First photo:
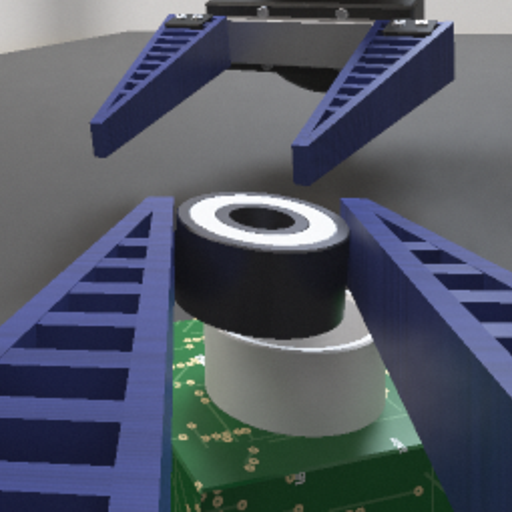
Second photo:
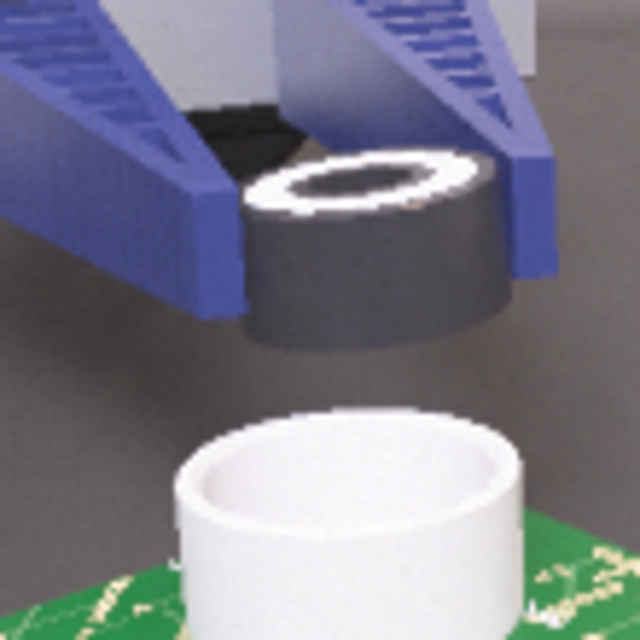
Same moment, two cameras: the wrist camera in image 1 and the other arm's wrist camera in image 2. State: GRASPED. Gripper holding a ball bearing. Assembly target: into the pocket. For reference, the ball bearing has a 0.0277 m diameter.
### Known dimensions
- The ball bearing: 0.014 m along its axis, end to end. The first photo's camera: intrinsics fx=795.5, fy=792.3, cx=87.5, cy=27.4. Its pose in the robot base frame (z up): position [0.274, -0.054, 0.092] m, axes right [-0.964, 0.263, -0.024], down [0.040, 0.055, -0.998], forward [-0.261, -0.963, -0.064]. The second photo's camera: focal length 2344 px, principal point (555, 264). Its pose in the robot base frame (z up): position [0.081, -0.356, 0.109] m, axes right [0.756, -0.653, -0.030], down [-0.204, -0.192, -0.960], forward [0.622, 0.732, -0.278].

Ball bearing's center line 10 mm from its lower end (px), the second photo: (365, 214)
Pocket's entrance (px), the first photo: (292, 310)
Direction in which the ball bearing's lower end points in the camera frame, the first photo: [-0.04, 0.99, 0.11]
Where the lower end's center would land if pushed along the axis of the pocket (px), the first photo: (257, 353)

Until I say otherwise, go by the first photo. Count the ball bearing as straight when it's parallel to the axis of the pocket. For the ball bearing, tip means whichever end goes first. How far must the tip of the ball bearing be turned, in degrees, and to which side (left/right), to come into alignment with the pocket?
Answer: 4.1 degrees, right

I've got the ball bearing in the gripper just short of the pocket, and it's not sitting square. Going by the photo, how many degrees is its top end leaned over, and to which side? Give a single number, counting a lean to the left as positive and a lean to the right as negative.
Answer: -4.1°
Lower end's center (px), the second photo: (377, 309)

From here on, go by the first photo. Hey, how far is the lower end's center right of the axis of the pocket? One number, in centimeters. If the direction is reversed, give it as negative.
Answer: -0.60

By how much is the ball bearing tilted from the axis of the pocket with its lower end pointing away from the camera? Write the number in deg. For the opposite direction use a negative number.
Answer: 1.8

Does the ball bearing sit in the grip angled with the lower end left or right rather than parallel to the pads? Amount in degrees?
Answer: Left, 3.9 deg
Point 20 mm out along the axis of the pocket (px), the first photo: (291, 205)
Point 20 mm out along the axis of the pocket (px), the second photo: (336, 264)

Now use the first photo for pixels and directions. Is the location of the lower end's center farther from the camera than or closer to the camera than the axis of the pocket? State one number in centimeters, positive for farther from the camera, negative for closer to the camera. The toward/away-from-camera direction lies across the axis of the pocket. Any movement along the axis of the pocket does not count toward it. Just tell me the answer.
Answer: -1.83
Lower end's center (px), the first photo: (256, 297)
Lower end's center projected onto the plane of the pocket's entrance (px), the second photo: (382, 398)
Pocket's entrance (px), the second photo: (348, 466)

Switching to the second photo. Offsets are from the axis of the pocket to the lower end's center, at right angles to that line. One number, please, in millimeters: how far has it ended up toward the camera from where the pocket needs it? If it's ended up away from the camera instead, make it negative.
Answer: -18.9 mm

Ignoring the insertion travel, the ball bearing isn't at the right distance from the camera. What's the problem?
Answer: It's too far from the camera.

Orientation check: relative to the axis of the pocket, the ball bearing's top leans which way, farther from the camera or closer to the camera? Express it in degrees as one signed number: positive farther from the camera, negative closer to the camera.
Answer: 1.3
